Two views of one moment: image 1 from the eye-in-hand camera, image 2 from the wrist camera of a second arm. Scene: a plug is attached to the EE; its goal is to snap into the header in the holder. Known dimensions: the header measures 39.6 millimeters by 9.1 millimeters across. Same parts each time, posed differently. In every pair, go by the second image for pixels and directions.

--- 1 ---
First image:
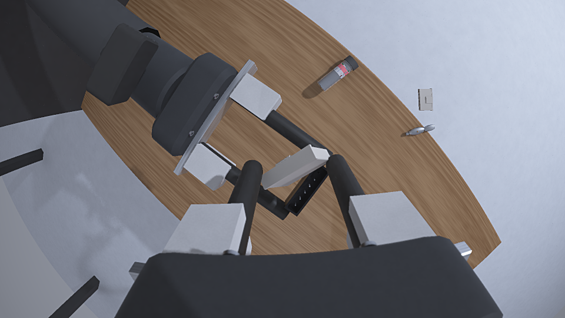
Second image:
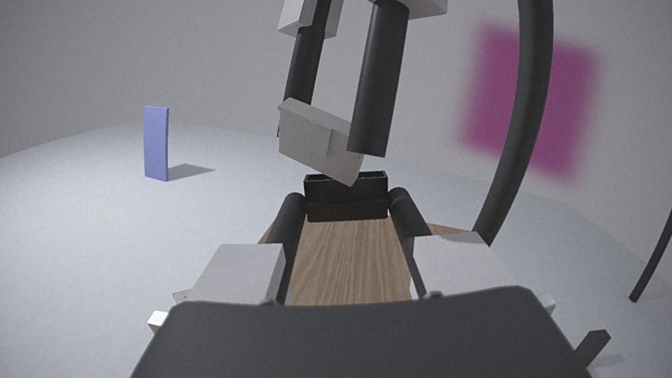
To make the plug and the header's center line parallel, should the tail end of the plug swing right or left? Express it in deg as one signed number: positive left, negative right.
11
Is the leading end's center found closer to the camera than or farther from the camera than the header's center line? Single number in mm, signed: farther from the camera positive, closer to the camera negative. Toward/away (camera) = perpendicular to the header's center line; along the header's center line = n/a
-11.0
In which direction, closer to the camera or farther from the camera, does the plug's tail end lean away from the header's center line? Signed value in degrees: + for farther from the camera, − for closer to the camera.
-29
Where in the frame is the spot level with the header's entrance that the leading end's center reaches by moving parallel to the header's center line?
[318, 184]

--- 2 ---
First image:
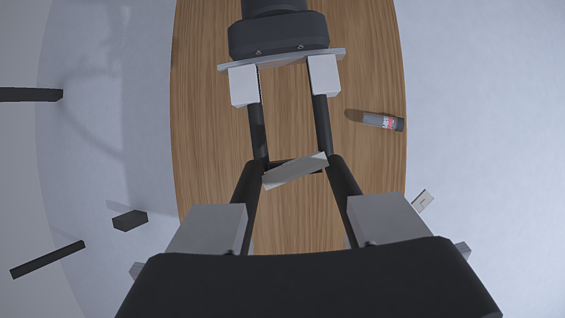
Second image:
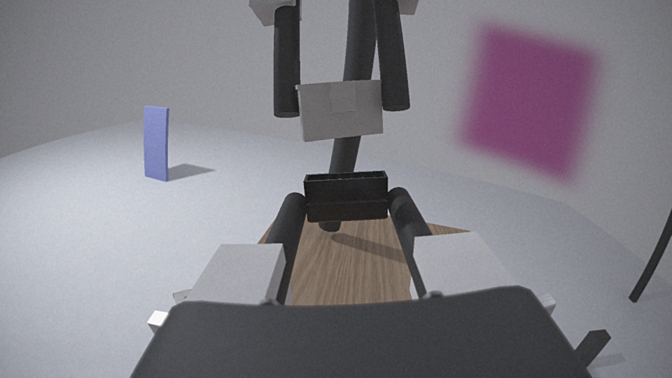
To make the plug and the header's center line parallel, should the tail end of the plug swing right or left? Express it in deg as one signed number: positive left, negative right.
-1
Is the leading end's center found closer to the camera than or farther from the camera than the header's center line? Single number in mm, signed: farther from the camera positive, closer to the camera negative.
-3.8
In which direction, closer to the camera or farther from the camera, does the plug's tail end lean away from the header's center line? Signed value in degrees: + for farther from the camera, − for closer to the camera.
0
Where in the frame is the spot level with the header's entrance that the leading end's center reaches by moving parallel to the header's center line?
[345, 178]

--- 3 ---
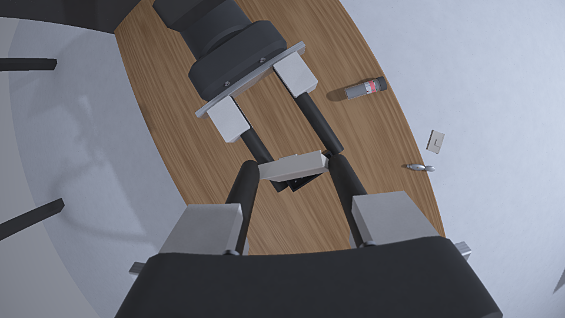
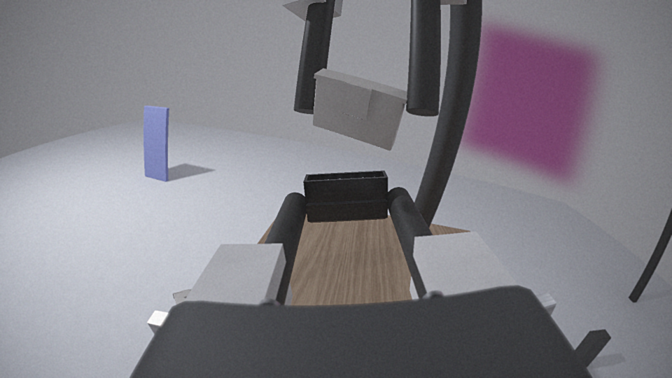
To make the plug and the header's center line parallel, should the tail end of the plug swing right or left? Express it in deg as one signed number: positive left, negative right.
10
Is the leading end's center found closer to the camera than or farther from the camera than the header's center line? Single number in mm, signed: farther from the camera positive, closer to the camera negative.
-7.3
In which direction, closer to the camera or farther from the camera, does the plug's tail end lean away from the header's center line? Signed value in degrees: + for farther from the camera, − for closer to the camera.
-24
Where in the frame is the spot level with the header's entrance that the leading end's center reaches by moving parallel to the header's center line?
[355, 179]

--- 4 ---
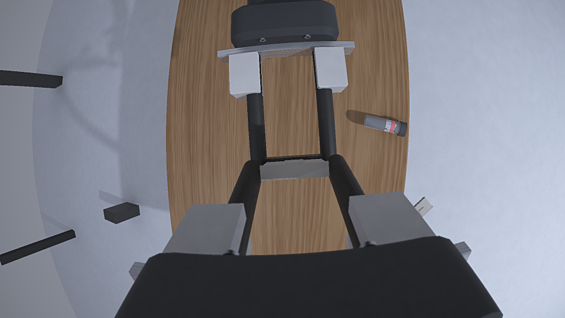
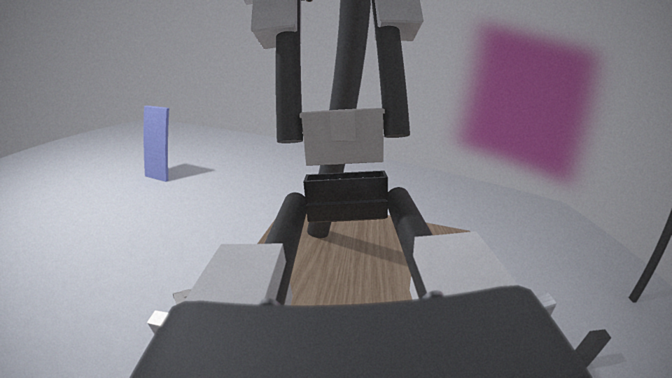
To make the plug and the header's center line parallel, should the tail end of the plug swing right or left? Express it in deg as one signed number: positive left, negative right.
0
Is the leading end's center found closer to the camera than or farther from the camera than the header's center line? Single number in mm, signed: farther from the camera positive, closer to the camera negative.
0.0
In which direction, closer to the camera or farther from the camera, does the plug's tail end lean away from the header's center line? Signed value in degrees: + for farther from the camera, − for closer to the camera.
0
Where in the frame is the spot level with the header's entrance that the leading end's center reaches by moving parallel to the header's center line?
[345, 175]

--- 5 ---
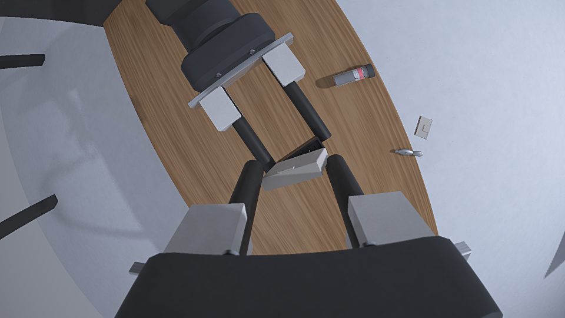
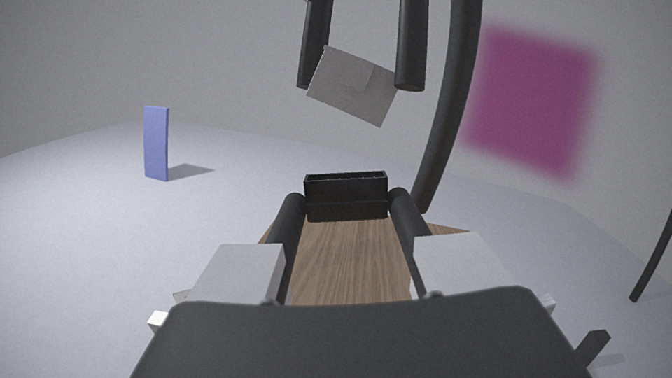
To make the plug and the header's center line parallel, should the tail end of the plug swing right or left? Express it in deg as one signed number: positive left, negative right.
26
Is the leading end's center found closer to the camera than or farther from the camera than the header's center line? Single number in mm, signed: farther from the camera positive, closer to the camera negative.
-2.3
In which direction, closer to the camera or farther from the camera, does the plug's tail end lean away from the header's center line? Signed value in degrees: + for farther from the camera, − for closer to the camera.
0
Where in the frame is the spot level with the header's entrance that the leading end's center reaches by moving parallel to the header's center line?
[346, 177]

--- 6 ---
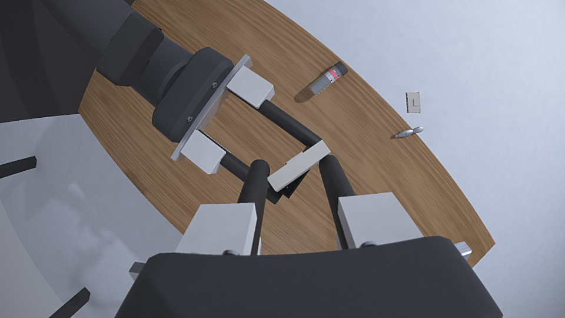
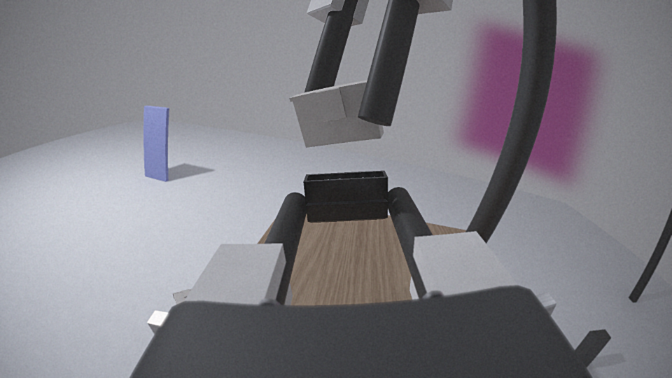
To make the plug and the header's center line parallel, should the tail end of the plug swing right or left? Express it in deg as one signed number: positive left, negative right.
-10
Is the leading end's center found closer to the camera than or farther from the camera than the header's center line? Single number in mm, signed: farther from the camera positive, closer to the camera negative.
-3.3
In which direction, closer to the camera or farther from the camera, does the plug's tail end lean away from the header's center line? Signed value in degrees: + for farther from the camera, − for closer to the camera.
-6
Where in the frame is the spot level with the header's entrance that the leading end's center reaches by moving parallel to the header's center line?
[345, 177]
